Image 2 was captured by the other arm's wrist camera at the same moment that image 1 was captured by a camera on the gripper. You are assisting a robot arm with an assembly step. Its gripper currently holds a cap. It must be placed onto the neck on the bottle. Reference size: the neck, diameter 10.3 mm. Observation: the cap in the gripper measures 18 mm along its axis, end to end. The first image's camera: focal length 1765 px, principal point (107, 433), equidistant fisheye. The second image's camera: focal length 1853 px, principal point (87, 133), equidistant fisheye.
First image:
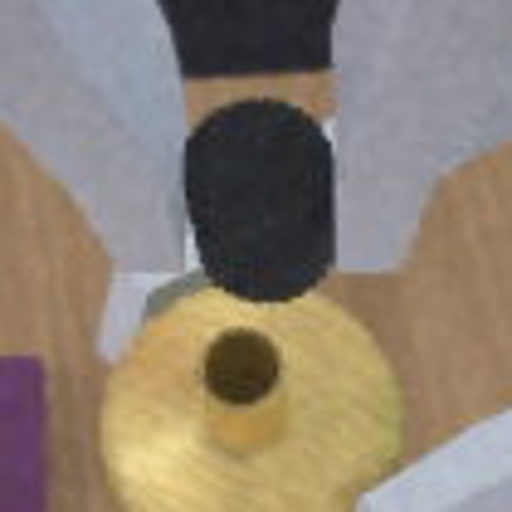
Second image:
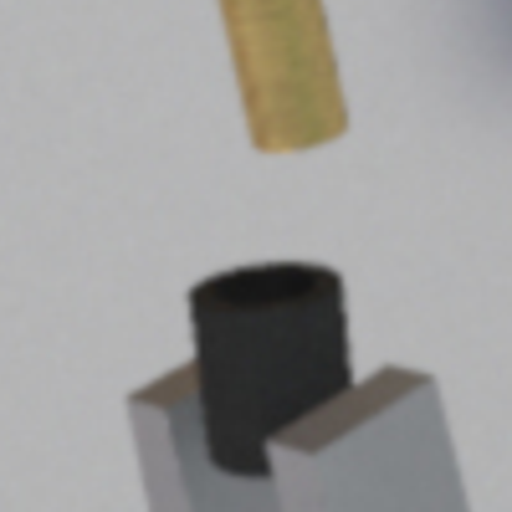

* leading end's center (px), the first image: (266, 240)
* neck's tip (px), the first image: (240, 369)
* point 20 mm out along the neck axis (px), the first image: (231, 317)
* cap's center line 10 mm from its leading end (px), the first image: (261, 197)
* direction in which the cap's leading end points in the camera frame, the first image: [0.14, 0.35, 0.93]
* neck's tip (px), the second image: (300, 135)
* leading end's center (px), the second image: (265, 286)
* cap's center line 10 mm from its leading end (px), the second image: (275, 379)
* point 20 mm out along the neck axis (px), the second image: (339, 311)
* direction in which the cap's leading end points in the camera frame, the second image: [-0.13, -0.97, -0.22]
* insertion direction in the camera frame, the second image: [-0.24, -0.93, -0.27]
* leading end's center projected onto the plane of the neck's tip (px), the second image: (240, 180)
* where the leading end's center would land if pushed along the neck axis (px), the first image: (270, 273)
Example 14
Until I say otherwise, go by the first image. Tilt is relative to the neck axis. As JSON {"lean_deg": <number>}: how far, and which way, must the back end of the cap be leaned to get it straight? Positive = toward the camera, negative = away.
{"lean_deg": 7}
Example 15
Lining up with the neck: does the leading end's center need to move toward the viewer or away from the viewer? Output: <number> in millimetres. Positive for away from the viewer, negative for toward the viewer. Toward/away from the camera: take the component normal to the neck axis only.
-11.0
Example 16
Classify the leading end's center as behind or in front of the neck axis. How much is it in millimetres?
11.0 mm behind
